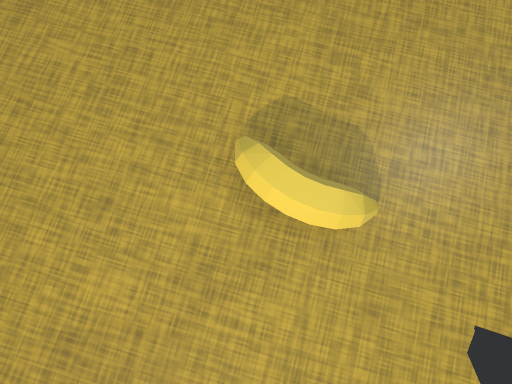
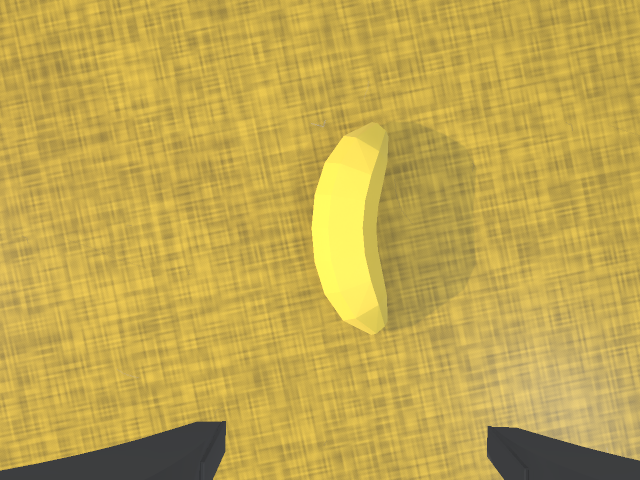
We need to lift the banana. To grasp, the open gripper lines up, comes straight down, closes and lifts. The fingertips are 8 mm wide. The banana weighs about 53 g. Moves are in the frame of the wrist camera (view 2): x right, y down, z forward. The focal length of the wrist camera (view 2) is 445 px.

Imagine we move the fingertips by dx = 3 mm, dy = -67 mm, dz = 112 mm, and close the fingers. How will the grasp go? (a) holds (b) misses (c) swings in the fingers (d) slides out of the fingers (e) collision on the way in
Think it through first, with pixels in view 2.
Open fingertips: [277, 211] and [410, 213]
Their height above the table: 8 mm
Way in: clear.
The fingers overlap it by 20 mm from their tips.
Width at the pads: 32 mm
Once gripped, the pads press on it head-on.
Weight: about 53 g
Center of mass: [352, 228], 9 mm horizontally from the middle of where it's gripped
The pads can hold that.
Answer: a
